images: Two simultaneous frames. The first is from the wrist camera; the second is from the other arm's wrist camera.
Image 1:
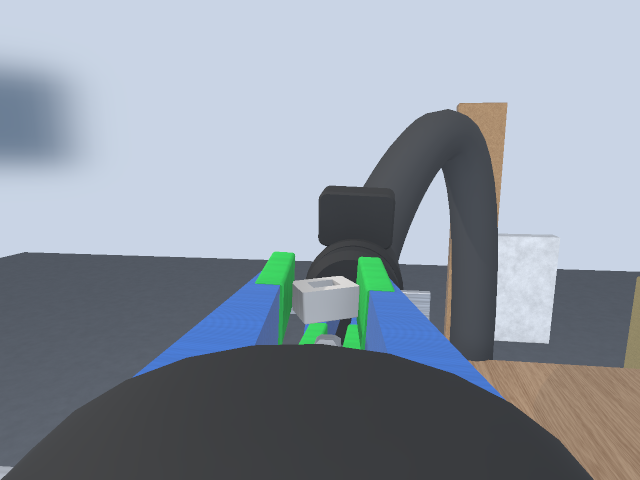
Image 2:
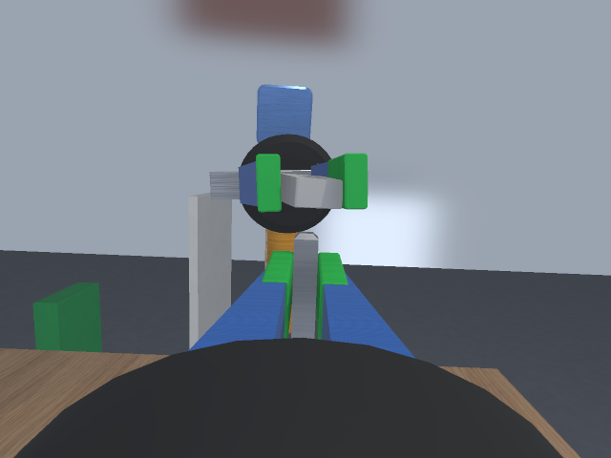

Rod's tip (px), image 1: [327, 337]
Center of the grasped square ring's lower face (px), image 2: [308, 204]
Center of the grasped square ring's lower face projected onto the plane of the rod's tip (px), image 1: [325, 341]
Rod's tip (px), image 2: [306, 232]
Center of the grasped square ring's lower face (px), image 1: [325, 313]

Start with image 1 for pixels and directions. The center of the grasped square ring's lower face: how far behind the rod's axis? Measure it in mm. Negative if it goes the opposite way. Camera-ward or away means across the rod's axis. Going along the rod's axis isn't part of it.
-3.6
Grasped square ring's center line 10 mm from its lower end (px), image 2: [311, 177]

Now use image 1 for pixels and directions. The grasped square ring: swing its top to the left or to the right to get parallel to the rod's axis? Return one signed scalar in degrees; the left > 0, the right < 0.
-3

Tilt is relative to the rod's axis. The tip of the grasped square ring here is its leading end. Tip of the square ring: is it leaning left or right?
Right.
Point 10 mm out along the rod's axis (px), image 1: [327, 310]

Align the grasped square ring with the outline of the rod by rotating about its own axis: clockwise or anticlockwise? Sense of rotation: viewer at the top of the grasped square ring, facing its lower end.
Clockwise

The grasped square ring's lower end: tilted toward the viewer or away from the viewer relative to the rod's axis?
Toward
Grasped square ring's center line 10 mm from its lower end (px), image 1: [323, 284]
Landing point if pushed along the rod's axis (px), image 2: [307, 231]
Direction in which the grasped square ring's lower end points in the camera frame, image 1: [0.05, 0.99, 0.14]
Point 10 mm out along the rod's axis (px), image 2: [307, 205]
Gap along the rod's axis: 10.1 mm

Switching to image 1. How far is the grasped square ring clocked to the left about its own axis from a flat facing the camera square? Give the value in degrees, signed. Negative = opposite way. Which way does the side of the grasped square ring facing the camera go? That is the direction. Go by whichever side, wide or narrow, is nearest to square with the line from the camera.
-16

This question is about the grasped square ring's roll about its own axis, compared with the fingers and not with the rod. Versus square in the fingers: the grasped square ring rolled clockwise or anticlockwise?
Anticlockwise
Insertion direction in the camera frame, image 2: [-0.04, 0.99, 0.16]
